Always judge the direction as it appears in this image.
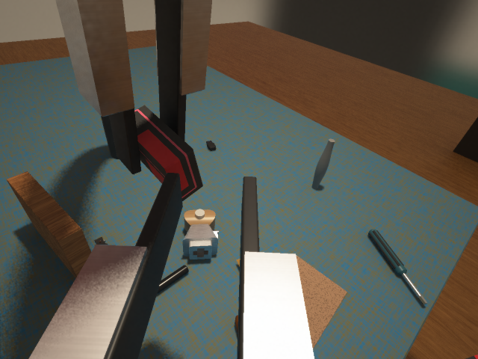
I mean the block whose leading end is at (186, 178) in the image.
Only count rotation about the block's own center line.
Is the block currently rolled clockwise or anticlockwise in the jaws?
anticlockwise
